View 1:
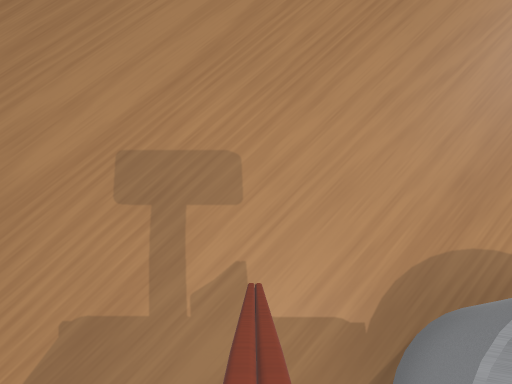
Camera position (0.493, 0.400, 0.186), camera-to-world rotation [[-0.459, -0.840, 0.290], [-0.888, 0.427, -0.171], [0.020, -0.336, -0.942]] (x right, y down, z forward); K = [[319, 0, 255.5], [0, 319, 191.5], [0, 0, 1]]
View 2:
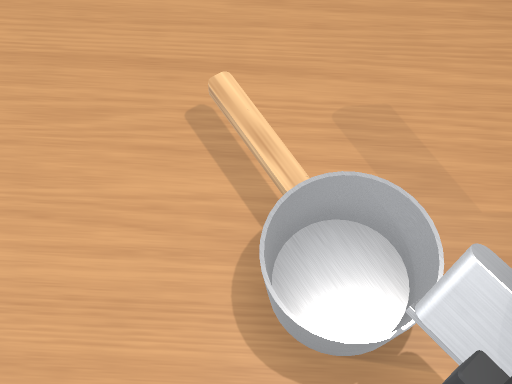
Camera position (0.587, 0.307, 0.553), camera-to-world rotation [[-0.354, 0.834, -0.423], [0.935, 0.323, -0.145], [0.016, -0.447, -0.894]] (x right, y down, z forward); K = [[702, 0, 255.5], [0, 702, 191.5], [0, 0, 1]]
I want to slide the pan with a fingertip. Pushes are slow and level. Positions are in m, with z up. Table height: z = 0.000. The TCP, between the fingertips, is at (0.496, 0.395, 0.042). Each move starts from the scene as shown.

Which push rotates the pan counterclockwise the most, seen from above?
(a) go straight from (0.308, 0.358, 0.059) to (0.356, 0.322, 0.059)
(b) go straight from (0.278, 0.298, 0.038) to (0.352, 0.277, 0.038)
(b)
